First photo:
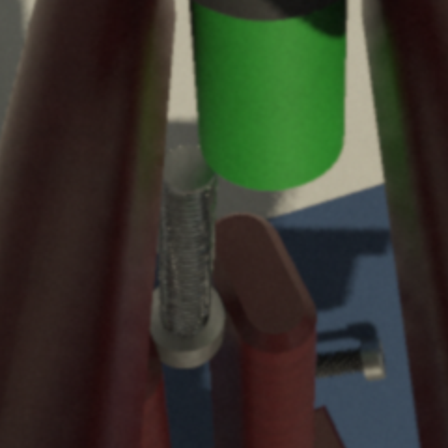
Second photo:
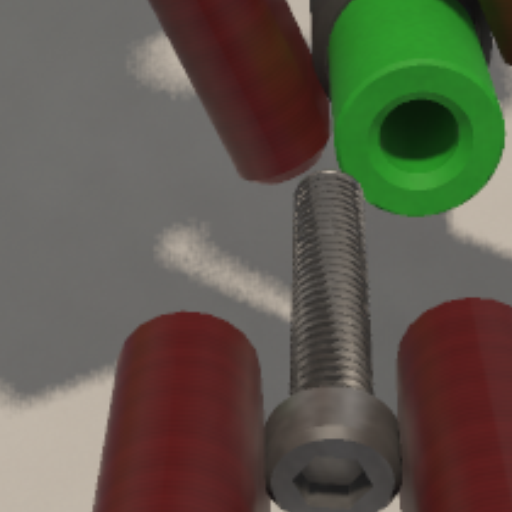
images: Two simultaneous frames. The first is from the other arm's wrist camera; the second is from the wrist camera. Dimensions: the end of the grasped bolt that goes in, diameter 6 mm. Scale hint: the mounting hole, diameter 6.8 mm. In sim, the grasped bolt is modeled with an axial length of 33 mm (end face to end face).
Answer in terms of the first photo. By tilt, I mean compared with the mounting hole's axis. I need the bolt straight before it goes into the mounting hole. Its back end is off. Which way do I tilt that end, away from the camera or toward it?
Toward the camera.
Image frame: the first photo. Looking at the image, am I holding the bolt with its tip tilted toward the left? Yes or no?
No
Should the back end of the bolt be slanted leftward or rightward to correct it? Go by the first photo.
It should be slanted rightward.
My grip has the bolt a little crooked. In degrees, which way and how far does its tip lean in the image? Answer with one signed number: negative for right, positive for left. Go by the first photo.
-4°
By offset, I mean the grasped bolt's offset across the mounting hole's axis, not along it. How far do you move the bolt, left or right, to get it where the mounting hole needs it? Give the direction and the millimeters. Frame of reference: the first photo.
8.4 mm right
